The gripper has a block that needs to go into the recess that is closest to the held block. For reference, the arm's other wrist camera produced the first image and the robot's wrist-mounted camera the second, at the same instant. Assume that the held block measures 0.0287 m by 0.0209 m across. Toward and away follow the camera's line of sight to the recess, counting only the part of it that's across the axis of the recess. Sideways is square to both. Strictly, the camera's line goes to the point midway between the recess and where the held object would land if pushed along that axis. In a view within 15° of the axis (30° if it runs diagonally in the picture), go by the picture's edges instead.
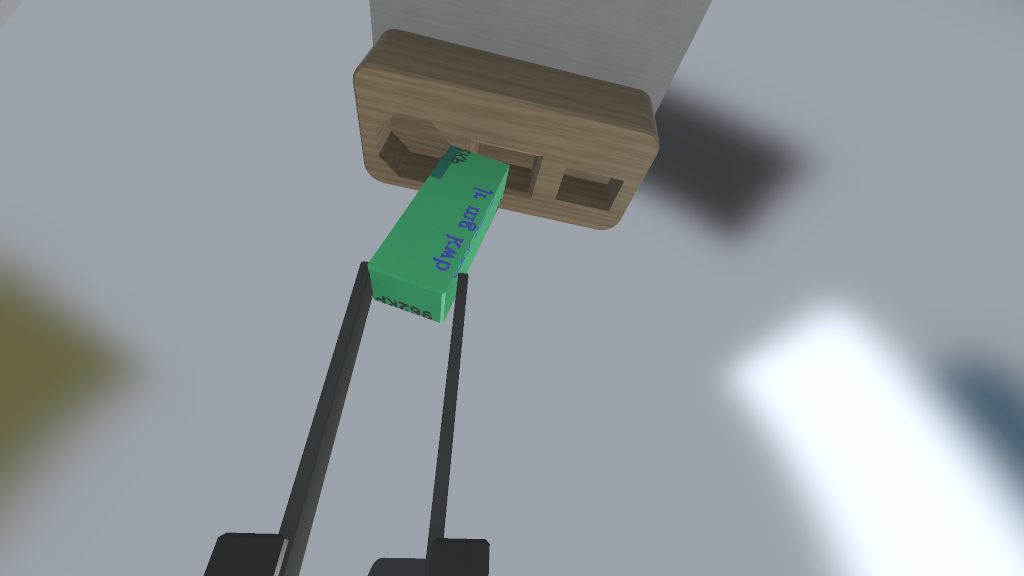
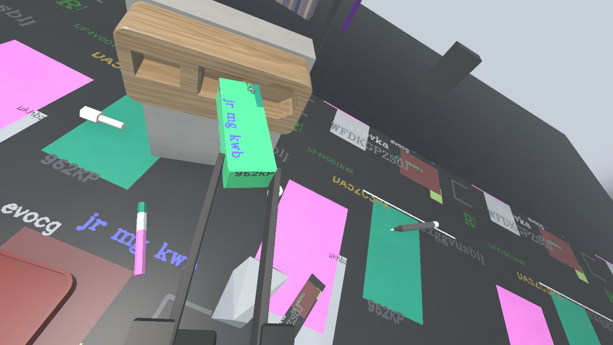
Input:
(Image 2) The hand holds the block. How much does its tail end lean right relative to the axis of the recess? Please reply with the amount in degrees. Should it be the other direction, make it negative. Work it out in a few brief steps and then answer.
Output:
Tip at (237, 91)
50 mm back along its center line: (244, 142)
If it were straight, that would be at (231, 140)
The difference has a component of 13.4 px right
At about 1.57 px/mm, that's 13.4 / 1.57 = 8.5 mm
Its tail end leans asin(8.5 / 50) = 10° that way, so its tip points left
So: 10
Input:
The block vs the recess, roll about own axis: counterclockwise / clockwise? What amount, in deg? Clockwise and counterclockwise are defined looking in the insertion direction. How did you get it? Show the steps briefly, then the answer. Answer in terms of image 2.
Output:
Across its tip, its midline runs from (218, 88) to (254, 94)
Matched to the recess, that would run from (218, 88) to (254, 94)
So it's rolled about 0°
So: 0°
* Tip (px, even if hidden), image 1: (478, 172)
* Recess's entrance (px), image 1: (502, 170)
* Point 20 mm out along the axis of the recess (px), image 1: (497, 197)
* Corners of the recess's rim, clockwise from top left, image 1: (474, 144), (538, 158), (528, 195), (470, 182)
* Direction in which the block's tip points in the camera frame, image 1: [0.28, -0.75, 0.61]
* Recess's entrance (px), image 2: (221, 87)
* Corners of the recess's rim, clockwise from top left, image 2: (201, 69), (244, 81), (239, 103), (199, 93)
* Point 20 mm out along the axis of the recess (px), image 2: (218, 105)
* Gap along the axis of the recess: 2.4 mm
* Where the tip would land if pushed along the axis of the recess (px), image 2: (237, 89)
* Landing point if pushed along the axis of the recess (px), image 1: (479, 169)
